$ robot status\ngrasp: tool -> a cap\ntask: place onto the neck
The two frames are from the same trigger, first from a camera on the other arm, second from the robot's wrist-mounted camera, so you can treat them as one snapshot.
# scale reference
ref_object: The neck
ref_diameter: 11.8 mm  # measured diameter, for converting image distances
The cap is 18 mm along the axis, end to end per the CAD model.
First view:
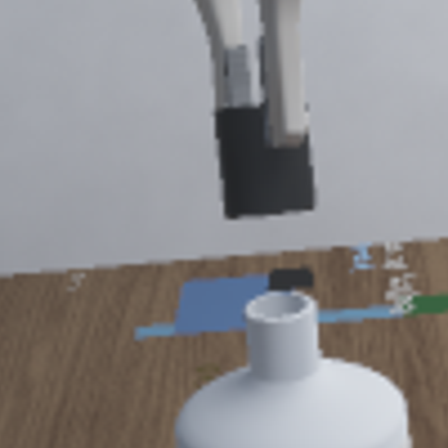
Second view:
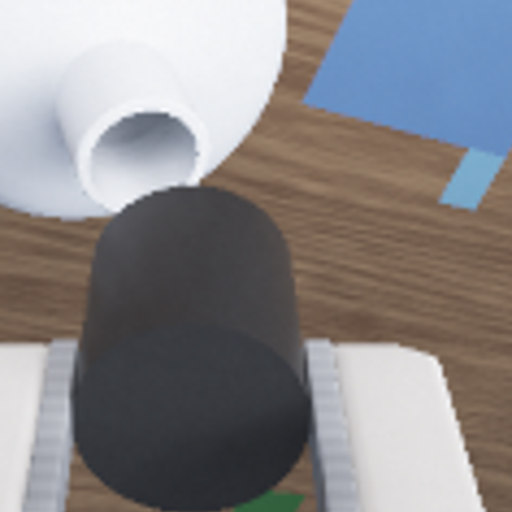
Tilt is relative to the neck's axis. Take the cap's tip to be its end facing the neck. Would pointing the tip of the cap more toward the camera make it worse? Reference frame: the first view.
Yes
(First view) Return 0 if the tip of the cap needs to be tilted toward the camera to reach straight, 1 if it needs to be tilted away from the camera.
1
